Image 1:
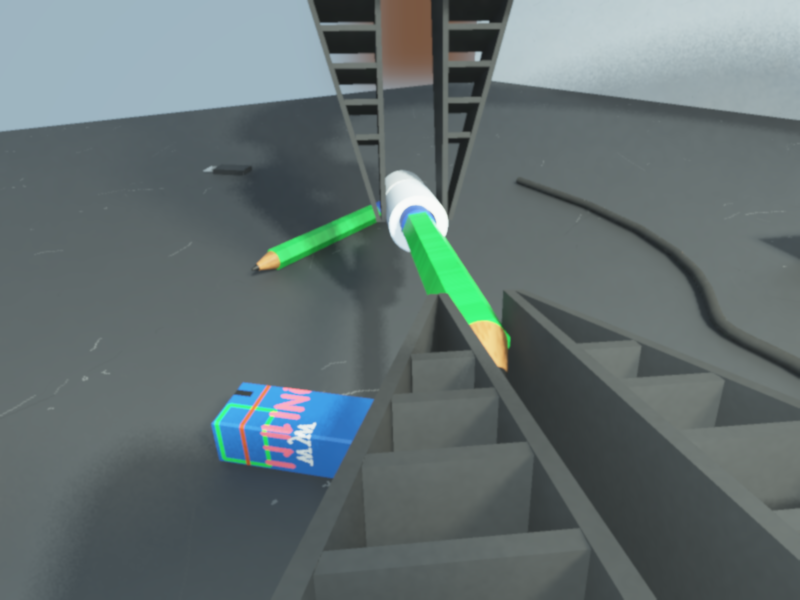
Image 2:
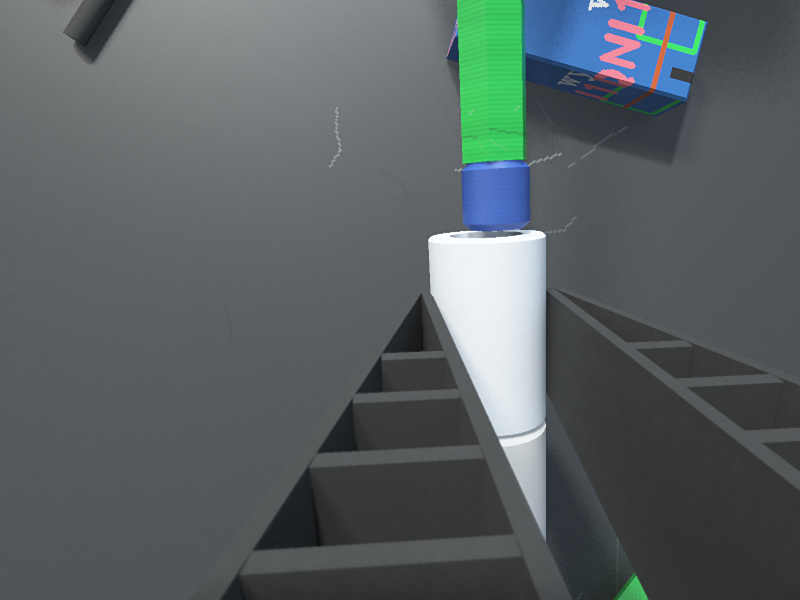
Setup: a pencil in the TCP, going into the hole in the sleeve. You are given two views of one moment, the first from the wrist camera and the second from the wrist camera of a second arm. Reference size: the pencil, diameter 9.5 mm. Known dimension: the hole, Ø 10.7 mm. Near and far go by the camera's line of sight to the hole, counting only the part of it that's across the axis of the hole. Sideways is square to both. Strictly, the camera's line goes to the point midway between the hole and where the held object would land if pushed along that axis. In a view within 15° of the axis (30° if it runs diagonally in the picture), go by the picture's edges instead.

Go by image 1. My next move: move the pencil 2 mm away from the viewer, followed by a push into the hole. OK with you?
Yes. It's already straight, so go ahead.
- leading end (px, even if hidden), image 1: (415, 219)
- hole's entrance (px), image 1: (418, 225)
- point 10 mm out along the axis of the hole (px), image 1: (423, 234)
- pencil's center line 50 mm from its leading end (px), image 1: (445, 277)
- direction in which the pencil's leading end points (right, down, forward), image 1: [-0.10, -0.36, 0.93]
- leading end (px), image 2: (496, 228)
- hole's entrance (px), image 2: (486, 234)
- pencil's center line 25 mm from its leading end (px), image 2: (492, 41)
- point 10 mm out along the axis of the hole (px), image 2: (484, 164)
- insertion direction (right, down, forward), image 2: [0.05, 0.98, 0.20]
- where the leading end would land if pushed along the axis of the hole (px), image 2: (496, 235)
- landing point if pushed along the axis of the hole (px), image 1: (414, 219)

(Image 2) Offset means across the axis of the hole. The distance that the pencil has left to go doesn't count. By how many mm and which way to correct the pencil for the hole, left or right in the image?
2 mm left

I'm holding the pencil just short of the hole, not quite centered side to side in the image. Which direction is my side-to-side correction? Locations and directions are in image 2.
Leftward.
